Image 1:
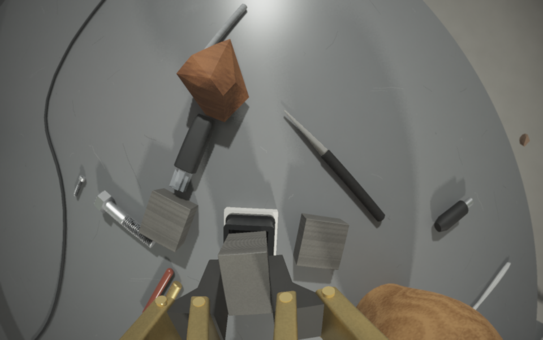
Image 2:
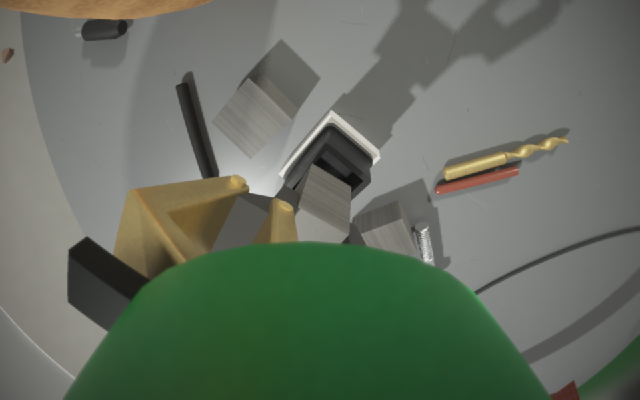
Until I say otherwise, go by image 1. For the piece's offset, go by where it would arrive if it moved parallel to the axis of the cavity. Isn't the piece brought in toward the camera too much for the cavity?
Yes
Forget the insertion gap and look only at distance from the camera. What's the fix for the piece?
Move it away from the camera.
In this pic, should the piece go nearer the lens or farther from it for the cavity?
Farther
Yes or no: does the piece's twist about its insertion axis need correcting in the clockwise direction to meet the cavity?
Yes
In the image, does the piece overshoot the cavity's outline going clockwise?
No.
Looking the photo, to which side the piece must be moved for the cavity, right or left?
Left
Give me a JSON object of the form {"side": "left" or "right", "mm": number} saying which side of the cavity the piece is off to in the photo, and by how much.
{"side": "right", "mm": 1}
